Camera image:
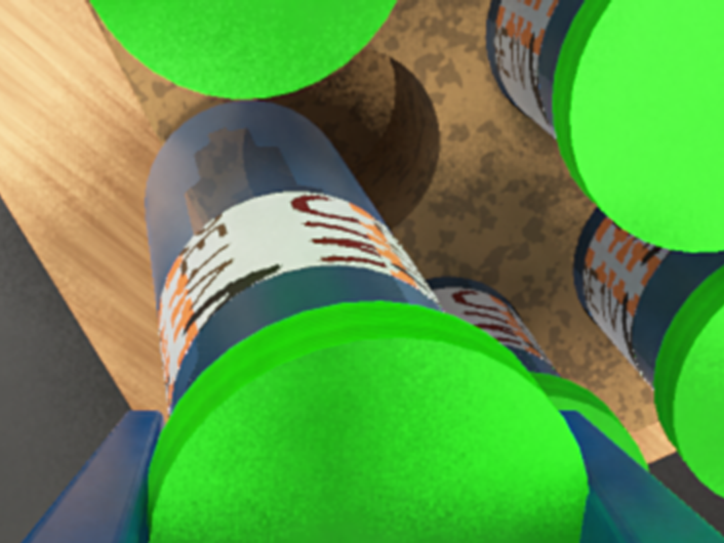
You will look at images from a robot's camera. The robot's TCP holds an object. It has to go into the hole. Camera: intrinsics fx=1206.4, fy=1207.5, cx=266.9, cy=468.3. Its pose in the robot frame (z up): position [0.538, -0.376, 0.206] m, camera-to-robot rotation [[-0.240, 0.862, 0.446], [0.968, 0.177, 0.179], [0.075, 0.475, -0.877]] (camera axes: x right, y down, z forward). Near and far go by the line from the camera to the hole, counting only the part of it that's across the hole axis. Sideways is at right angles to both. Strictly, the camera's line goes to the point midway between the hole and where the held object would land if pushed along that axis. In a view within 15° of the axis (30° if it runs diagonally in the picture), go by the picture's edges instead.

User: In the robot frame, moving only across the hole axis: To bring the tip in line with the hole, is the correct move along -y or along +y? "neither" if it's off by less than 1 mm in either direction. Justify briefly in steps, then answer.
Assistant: Move right ≈ 13.8 mm, along [-0.56, 0.83, 0.00]
Move farther from the camera ≈ 0.8 mm, along [0.83, 0.56, 0.00]
y: 13.8 × 0.83 + 0.8 × 0.56 = 11.9 mm
Answer: +y
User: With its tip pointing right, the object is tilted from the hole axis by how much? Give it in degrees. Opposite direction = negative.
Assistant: -2
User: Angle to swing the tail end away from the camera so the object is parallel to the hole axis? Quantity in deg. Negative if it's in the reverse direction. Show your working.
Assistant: Tip at (246, 202)
50 mm back along its center line: (307, 367)
If it were straight, that would be at (279, 360)
The difference has a component of 16.4 px farther from the camera
At about 10.29 px/mm, that's 16.4 / 10.29 = 1.6 mm
Its tail end leans asin(1.6 / 50) = 2° that way, so its tip points closer to the camera
Answer: -2
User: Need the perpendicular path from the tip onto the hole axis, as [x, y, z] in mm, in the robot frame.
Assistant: [-7.1, 11.8, 0.0]
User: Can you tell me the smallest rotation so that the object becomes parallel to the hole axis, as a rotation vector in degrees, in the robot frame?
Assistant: [3, 0, 0]
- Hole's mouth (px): (342, 149)
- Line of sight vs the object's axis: 18°
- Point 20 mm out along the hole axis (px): (364, 191)
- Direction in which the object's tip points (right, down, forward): [-0.12, -0.49, 0.86]
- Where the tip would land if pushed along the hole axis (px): (241, 182)
